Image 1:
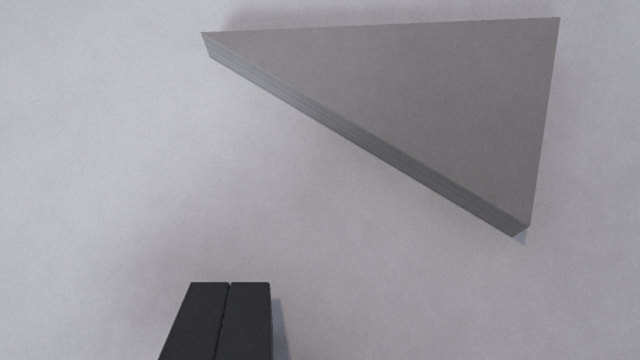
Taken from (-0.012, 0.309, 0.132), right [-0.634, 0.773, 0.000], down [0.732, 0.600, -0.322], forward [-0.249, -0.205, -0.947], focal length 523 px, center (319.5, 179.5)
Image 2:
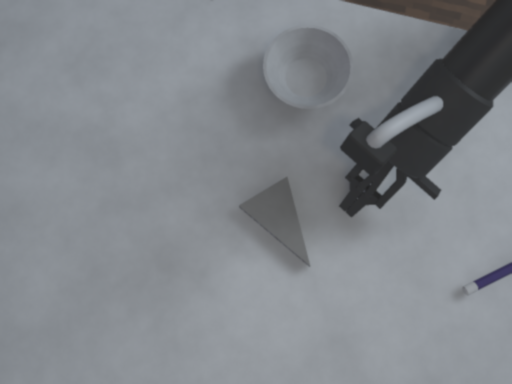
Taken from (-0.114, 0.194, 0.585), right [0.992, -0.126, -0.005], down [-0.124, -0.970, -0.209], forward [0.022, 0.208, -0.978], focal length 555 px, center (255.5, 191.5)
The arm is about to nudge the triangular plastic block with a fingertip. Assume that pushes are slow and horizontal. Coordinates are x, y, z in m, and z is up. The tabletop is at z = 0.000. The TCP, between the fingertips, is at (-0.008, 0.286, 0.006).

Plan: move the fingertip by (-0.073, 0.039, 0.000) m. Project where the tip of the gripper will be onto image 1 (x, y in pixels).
(538, 179)

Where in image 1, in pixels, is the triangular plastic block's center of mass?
(422, 97)

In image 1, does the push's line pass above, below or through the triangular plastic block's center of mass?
Below it

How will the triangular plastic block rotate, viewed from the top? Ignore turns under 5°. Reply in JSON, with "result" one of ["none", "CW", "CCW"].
{"result": "CCW"}

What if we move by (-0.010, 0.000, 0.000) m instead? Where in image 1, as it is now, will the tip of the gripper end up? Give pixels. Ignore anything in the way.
(261, 272)
